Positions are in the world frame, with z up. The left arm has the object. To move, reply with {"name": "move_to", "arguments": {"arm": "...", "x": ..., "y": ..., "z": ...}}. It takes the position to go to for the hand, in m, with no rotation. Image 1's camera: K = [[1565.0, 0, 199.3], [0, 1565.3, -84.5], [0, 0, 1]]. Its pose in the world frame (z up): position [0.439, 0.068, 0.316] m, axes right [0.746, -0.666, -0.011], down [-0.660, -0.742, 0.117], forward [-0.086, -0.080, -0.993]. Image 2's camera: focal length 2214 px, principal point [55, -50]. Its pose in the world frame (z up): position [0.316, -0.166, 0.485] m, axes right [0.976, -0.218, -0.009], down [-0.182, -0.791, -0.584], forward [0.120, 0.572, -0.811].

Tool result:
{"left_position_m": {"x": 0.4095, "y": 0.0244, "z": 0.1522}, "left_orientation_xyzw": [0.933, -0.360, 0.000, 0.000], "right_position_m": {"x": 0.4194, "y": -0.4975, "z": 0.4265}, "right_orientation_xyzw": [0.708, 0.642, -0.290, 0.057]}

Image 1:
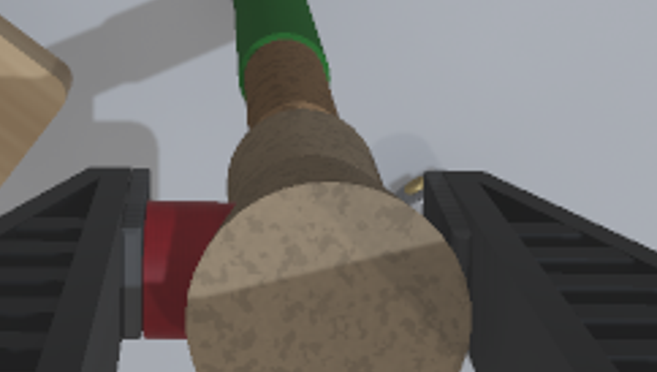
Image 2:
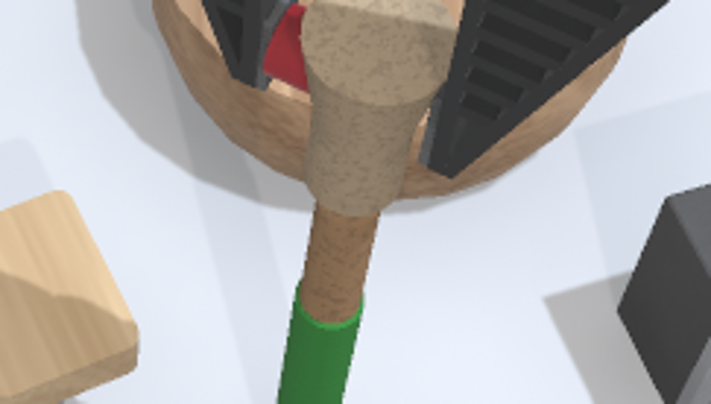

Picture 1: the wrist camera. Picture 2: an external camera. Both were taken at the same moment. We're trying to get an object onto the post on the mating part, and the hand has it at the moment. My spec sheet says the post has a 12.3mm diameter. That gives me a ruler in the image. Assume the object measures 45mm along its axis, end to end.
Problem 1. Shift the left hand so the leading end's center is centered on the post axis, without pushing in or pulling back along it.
{"name": "move_to", "arguments": {"arm": "left", "x": 0.4103, "y": 0.0253, "z": 0.1522}}
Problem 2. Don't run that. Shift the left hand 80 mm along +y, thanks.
{"name": "move_to", "arguments": {"arm": "left", "x": 0.4095, "y": 0.1044, "z": 0.1522}}
